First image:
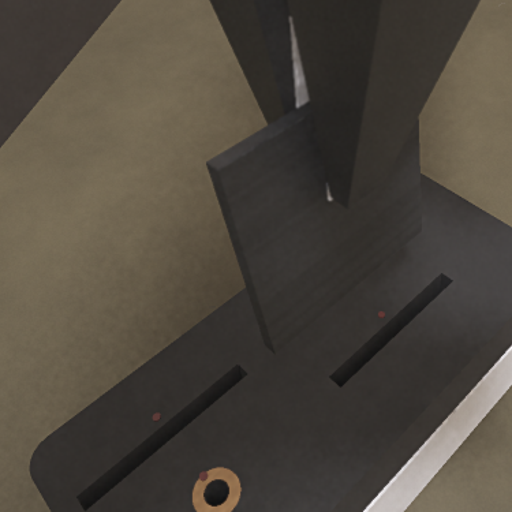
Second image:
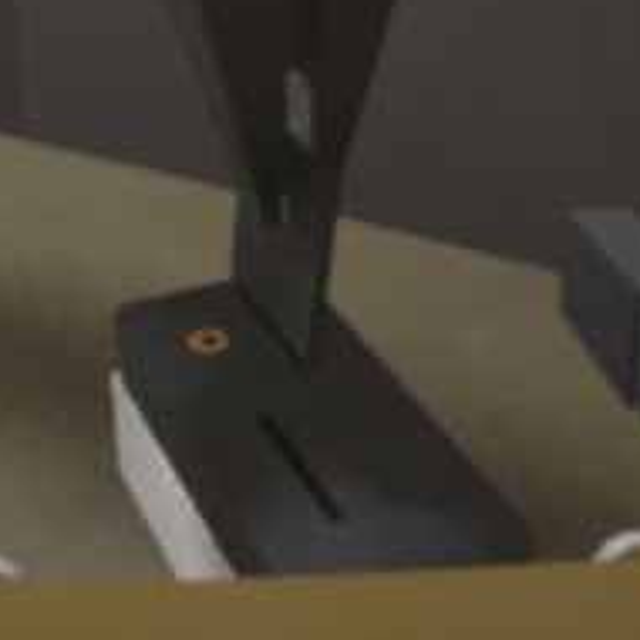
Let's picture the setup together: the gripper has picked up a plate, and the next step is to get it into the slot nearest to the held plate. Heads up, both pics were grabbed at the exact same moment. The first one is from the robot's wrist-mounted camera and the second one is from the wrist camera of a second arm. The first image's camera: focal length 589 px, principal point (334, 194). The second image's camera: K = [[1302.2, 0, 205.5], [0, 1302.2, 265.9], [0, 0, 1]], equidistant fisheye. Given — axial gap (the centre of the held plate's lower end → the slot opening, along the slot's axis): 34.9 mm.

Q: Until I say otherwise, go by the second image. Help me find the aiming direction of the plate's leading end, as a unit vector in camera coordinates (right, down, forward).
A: [-0.07, 0.87, 0.48]

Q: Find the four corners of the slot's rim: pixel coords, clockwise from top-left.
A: (253, 415), (268, 411), (347, 518), (331, 523)

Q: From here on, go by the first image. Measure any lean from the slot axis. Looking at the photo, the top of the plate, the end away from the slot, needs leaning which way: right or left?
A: right

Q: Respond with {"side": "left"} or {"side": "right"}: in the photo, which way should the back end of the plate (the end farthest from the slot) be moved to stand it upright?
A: {"side": "right"}

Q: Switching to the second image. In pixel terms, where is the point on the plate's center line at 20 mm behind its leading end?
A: (279, 243)

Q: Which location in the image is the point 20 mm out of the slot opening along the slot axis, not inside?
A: (299, 401)

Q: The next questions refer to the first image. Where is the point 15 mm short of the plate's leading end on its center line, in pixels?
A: (342, 235)

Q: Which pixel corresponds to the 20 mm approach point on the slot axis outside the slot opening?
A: (397, 282)

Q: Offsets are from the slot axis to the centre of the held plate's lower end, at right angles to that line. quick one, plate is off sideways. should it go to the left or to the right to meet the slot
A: to the right

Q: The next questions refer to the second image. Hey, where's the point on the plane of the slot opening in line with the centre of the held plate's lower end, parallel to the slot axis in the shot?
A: (272, 427)

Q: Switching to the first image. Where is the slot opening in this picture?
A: (394, 325)

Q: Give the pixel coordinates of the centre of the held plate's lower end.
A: (349, 284)

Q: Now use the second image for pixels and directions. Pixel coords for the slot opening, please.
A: (298, 464)

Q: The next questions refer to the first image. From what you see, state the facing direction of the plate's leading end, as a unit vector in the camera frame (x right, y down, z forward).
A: [0.12, 0.76, 0.64]

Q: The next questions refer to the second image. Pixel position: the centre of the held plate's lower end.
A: (271, 315)

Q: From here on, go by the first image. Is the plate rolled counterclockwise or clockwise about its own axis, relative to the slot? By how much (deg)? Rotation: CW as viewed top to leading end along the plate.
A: 0 deg

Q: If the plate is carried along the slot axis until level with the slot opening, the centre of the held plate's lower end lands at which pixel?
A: (352, 364)

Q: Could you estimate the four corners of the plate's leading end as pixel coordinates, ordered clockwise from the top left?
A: (265, 345), (411, 225), (422, 231), (275, 355)

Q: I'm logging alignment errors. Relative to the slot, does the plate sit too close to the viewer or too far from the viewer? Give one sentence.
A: It sits too close to the viewer.

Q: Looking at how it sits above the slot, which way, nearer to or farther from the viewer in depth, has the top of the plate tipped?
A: Away from the viewer

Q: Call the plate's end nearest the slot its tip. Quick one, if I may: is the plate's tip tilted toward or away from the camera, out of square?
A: Toward

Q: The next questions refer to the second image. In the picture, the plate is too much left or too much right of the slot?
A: Too much left

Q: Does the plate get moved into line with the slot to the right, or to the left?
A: right
